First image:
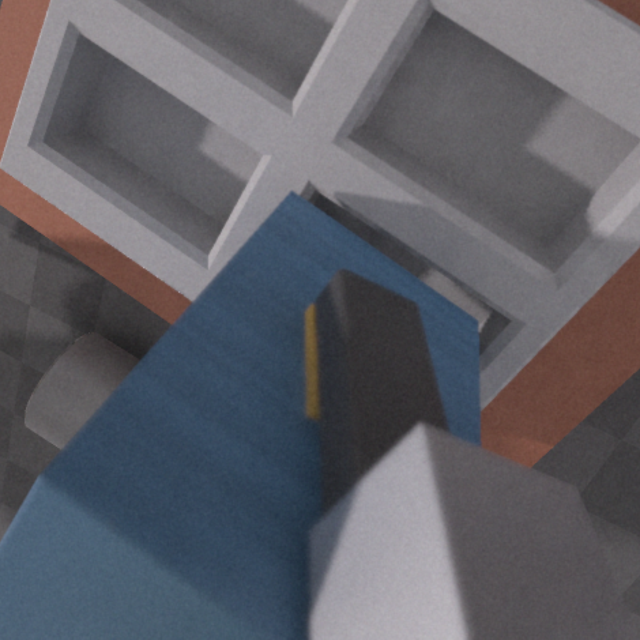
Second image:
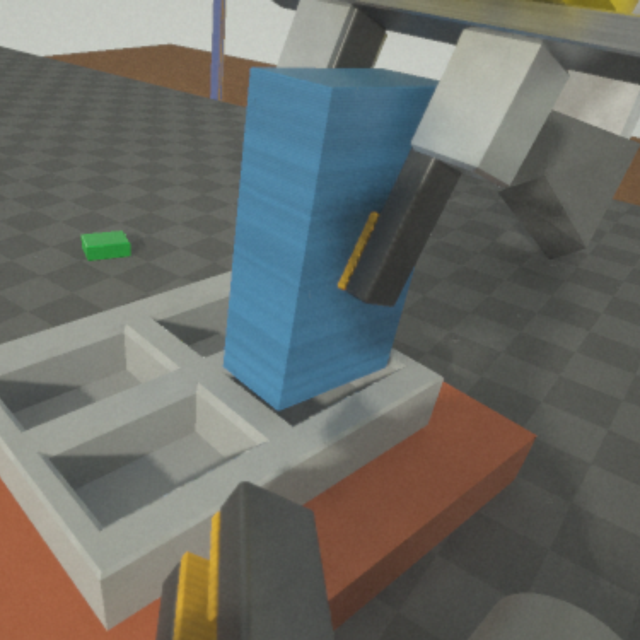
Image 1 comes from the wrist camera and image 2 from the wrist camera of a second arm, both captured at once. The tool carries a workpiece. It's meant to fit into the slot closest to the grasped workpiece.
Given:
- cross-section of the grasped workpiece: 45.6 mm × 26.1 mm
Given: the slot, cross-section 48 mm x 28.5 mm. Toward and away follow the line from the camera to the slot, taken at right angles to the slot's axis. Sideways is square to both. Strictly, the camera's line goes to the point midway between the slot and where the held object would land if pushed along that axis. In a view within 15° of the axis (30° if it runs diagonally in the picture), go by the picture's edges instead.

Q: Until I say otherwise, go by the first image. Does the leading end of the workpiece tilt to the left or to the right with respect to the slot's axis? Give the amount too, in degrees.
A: 3° left
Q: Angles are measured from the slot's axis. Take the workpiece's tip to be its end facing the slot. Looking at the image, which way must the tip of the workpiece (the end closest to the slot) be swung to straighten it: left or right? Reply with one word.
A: right
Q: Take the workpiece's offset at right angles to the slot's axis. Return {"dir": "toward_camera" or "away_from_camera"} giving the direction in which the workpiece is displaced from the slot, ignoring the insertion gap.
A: {"dir": "toward_camera"}
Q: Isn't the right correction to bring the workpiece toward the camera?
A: No
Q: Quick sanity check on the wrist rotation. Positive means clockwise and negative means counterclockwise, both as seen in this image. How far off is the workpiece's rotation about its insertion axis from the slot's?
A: 3°
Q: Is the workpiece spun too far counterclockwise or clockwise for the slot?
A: Clockwise
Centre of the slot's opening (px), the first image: (373, 307)
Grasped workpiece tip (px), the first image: (349, 299)
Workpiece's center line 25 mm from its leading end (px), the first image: (323, 365)
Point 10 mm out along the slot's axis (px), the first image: (363, 330)
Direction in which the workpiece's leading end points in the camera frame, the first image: [0.25, -0.36, 0.90]
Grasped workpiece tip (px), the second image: (306, 368)
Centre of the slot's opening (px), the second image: (316, 369)
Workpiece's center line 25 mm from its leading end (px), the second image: (320, 294)
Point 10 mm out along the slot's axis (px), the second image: (320, 342)
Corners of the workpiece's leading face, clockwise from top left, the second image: (222, 367), (328, 332), (385, 368), (278, 412)
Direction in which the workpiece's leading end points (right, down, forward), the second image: [-0.09, 0.81, 0.59]
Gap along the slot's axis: 2.6 mm
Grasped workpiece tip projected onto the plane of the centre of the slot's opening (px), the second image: (305, 374)
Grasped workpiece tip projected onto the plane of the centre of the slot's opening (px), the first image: (352, 294)
